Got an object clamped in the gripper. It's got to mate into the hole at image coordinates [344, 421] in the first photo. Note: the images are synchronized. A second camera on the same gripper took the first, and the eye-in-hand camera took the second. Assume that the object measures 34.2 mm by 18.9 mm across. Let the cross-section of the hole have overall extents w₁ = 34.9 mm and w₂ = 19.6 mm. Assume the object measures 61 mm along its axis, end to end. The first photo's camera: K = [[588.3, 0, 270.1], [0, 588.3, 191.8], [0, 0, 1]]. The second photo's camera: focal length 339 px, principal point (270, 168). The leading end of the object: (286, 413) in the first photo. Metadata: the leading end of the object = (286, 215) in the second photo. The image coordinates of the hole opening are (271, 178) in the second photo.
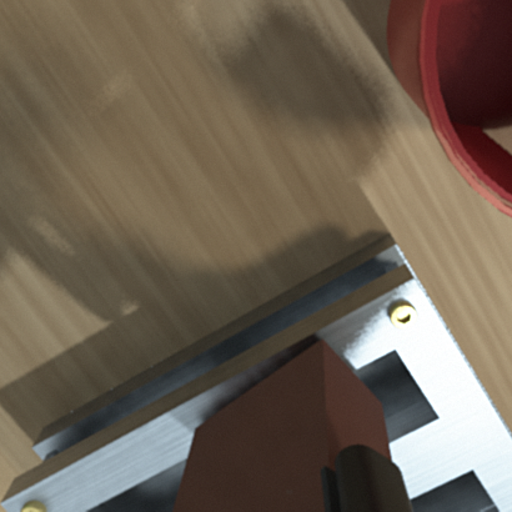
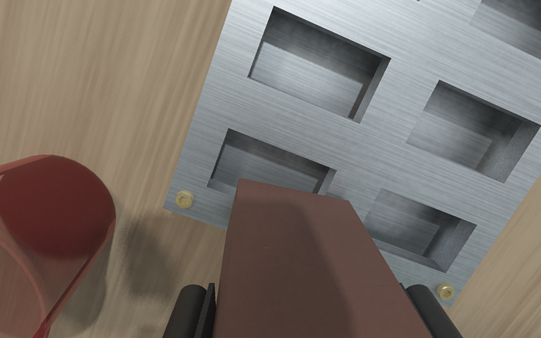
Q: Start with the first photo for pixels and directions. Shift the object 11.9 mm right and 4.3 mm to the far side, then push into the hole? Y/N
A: No. Tilt the object's tail end 3° right, pivoting on its tip. Turn it 8° clockwise, as seen from its tail end. Then make that move, and slide it straight in.

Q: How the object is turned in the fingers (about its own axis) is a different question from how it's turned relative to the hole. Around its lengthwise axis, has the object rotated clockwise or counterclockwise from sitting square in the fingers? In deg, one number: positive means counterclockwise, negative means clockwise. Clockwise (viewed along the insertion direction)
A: -14
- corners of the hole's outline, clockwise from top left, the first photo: (250, 424), (395, 348), (440, 418), (298, 488)
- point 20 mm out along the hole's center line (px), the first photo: (357, 496)
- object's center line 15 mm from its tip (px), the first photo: (284, 467)
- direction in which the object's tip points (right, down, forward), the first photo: [0.06, -0.29, 0.96]
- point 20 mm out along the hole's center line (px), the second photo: (273, 205)
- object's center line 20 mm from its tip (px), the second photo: (294, 252)
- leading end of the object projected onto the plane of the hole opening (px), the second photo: (286, 213)
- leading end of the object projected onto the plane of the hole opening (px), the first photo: (286, 409)

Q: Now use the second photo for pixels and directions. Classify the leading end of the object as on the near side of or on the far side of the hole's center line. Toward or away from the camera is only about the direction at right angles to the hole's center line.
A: far side

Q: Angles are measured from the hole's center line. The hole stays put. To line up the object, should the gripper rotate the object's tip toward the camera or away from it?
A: Rotate the tip 2° away from the camera.

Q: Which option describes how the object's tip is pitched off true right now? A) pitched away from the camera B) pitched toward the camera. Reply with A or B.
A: B
